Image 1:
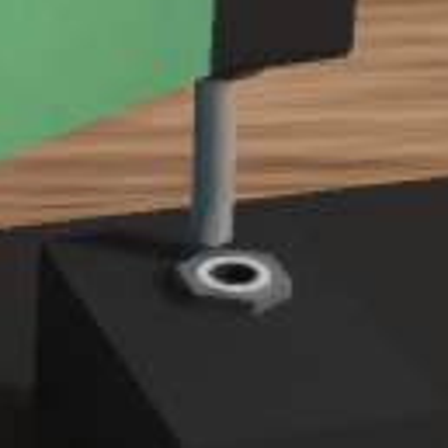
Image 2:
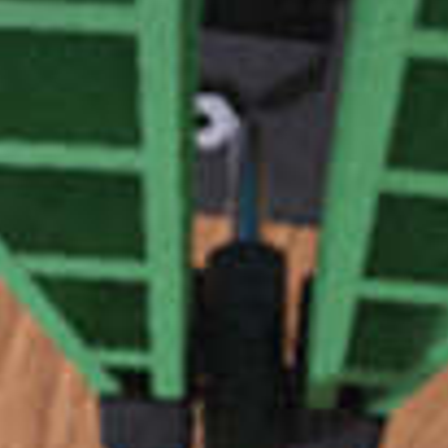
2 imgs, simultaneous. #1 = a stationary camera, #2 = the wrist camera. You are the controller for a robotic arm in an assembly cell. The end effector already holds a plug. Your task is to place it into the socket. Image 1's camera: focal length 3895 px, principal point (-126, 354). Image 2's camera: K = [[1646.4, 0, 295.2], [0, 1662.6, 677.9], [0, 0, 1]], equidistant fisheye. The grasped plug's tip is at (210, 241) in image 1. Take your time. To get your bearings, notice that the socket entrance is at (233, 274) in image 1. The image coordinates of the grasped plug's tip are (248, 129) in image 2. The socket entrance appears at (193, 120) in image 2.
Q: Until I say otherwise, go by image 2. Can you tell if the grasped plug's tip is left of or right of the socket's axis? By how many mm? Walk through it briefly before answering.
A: Tip at (248, 129), socket at (193, 120)
Gap along the axis ≈ 0.2 mm
Pushed straight in, it lands at (248, 127)
Its miss has a component of 55.8 px right
Scale that way ≈ 8.76 px/mm
Offset = 55.8 / 8.76 = 6.4 mm
Final answer: Right, 6.4 mm

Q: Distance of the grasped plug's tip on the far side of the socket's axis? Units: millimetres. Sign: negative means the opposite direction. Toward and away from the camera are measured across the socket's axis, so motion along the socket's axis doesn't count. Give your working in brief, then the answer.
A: Image 2: tip at (248, 129), socket at (193, 120)
Image 1: tip at (210, 241), socket at (233, 274)
Let g be the gap along the axis, d the offset away from image 2's camera, and s the offset to the right in image 2
s ≈ 6.4 mm
In image 2 it looks 0.3 mm out along the axis: 0.8 g + 0.6 d - 0.01 s = 0.3
In image 1 it looks -2.4 mm across the axis (right is positive): 0.91 d - 0.42 s = -2.4
Solving: g = 0.2 mm, d = 0.3 mm
Final answer: 0.3

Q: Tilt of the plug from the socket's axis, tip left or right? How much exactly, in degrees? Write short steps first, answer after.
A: Tip at (248, 129)
30 mm back along its center line: (245, 358)
If it were straight, that would be at (228, 357)
The difference has a component of 17.3 px right
At about 9.45 px/mm, that's 17.3 / 9.45 = 1.8 mm
Its rear end leans asin(1.8 / 30) = 3° that way, so its tip points left
Final answer: Left, 3°

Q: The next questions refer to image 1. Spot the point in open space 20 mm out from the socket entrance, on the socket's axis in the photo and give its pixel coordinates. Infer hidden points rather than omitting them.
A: (247, 78)

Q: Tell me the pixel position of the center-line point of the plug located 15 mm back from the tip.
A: (216, 92)

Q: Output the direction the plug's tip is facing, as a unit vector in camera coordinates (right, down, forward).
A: [0.01, 0.90, 0.44]

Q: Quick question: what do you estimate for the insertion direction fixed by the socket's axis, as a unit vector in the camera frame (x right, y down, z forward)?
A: [-0.02, 0.87, 0.49]

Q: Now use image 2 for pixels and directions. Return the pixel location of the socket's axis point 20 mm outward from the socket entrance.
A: (177, 268)

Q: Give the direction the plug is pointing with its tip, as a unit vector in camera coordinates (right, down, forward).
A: [-0.01, -0.95, 0.30]

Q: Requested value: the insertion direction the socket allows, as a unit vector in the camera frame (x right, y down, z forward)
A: [0.06, -0.95, 0.31]

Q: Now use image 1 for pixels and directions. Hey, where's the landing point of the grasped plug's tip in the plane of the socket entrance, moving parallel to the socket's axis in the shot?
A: (210, 243)
